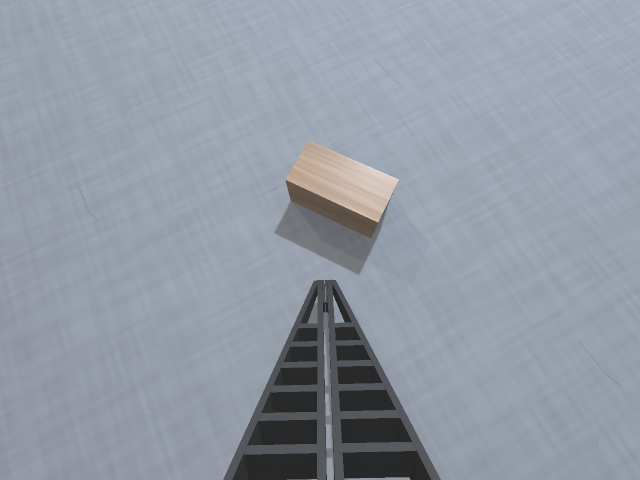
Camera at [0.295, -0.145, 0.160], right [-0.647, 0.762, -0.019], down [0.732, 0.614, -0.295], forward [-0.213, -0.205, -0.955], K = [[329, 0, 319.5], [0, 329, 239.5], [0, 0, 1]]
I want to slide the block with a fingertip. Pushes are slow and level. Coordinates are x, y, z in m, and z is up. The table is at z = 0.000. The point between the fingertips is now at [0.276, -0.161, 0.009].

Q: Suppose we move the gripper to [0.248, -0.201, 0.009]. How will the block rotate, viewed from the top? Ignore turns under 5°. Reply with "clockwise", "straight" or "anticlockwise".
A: clockwise

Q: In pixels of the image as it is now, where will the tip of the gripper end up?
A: [300, 191]

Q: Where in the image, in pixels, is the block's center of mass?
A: [340, 191]
